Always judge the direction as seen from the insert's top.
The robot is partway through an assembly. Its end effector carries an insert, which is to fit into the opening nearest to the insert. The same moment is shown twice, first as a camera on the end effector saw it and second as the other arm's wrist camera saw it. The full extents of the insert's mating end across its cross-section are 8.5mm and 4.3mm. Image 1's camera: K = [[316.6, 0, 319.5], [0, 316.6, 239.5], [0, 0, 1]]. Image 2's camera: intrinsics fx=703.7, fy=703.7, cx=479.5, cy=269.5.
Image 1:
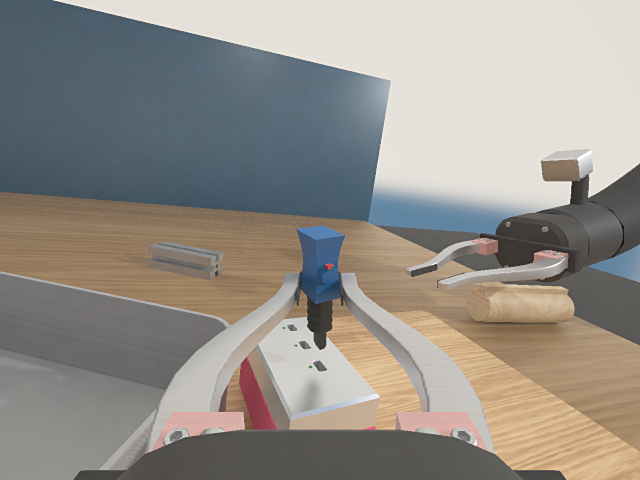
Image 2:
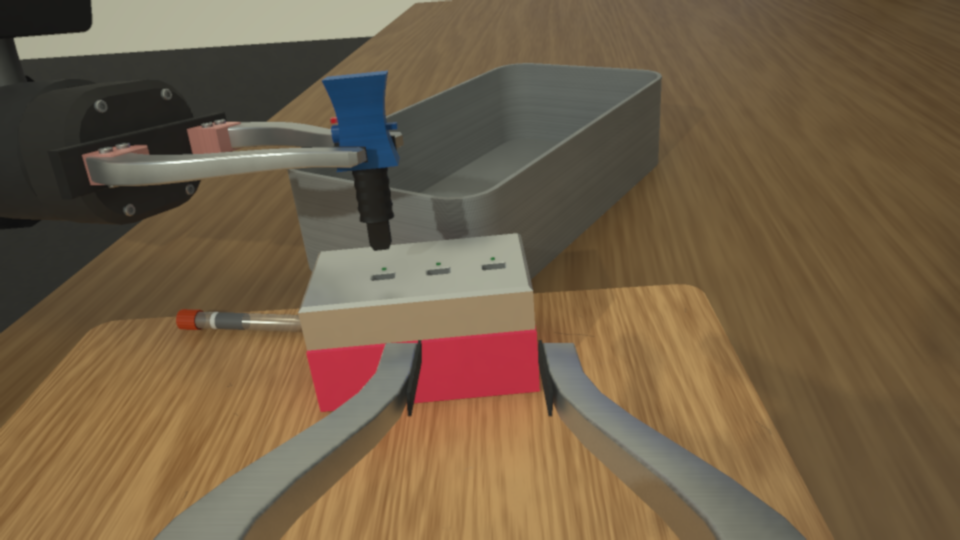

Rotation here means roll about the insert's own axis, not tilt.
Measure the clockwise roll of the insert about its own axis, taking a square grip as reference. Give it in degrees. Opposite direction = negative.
-28
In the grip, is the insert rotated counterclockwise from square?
Yes
